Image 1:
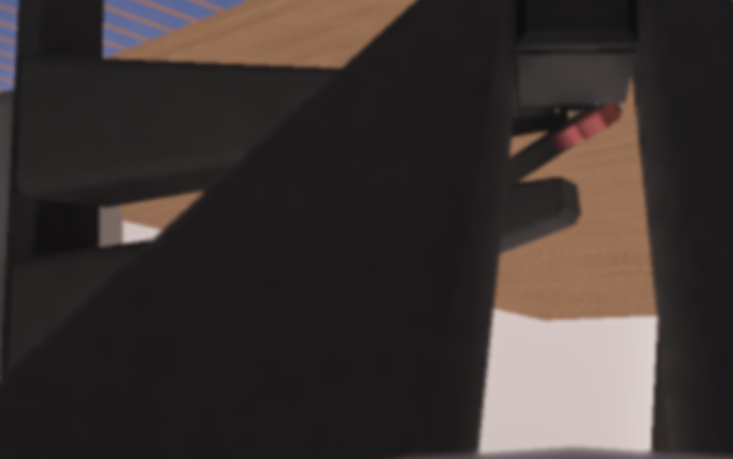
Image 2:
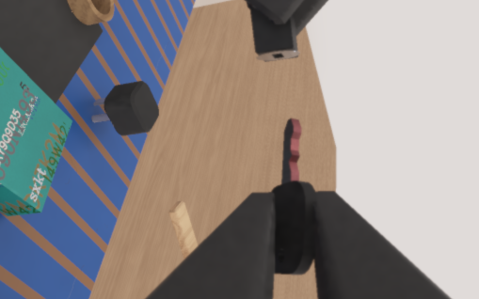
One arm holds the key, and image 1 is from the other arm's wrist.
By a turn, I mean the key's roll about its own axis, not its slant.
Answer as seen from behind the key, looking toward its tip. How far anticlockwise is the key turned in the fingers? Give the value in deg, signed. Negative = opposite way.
-28
